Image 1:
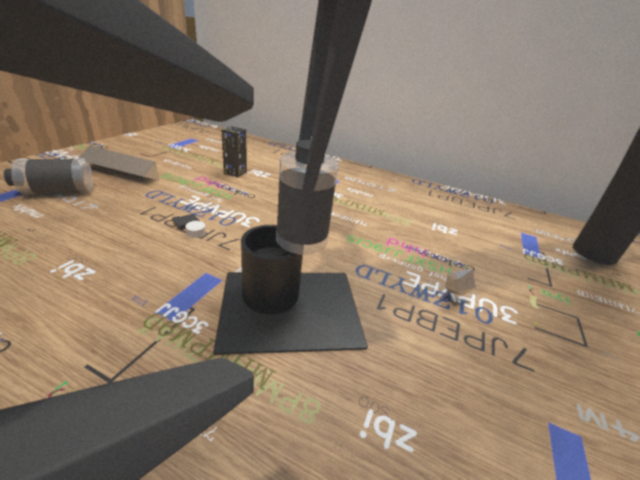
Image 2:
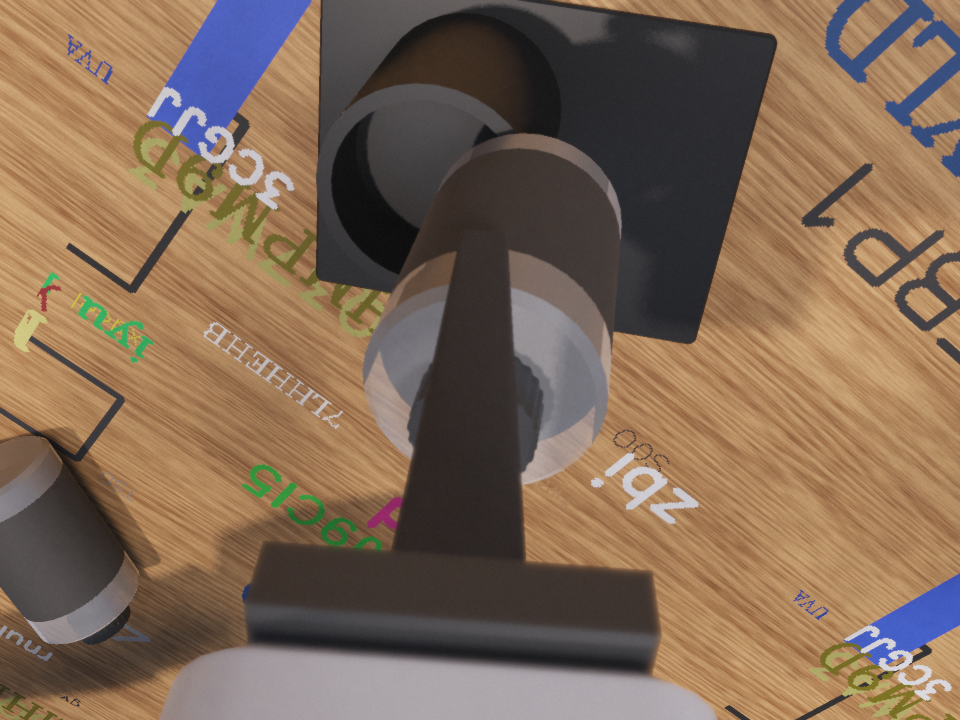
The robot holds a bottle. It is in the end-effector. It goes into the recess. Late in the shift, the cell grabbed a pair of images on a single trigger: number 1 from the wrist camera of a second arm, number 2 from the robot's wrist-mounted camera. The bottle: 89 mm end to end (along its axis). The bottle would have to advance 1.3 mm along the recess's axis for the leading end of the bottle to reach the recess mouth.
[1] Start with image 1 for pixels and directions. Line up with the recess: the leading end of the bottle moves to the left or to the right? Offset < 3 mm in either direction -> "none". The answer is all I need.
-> Left

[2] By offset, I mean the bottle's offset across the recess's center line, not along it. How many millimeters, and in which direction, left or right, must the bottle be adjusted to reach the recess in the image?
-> 26.3 mm, left

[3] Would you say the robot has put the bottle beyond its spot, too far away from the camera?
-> Yes

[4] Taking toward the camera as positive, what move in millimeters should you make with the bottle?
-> 0.7 mm
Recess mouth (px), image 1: (272, 240)
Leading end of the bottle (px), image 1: (301, 240)
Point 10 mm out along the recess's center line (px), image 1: (273, 231)
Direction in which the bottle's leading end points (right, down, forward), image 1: [-0.11, 0.83, 0.55]
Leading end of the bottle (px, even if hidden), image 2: (527, 220)
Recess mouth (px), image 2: (426, 195)
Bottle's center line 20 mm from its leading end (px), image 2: (518, 256)
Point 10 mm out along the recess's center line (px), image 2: (418, 212)
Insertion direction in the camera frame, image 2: [0.15, -0.54, 0.83]
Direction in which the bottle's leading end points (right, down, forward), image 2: [0.15, -0.54, 0.83]
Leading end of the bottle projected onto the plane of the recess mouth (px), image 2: (528, 217)
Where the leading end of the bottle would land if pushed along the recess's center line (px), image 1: (301, 242)
